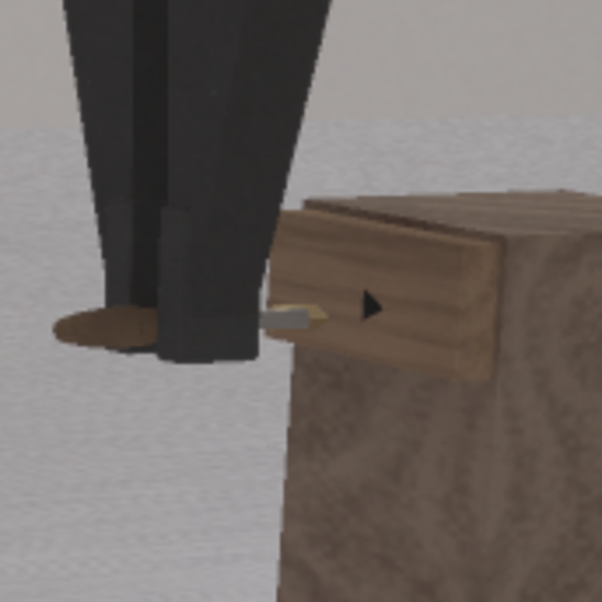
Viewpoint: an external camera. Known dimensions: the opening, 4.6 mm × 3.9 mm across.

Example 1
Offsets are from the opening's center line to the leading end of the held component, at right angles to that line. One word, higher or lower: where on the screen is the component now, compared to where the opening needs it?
lower
